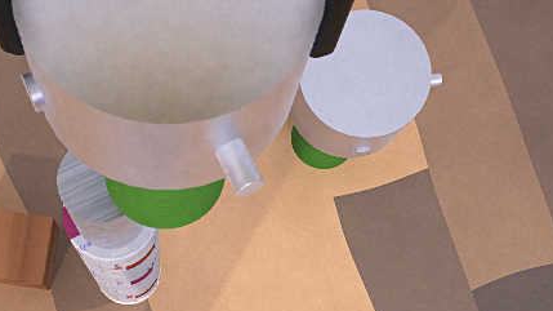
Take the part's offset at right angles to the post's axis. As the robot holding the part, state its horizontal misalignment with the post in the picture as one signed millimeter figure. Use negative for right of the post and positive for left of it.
-13.6 mm
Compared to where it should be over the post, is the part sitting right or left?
right
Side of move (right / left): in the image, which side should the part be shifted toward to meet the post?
Left
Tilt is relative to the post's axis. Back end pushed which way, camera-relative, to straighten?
Toward the camera.
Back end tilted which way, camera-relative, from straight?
Away from the camera.
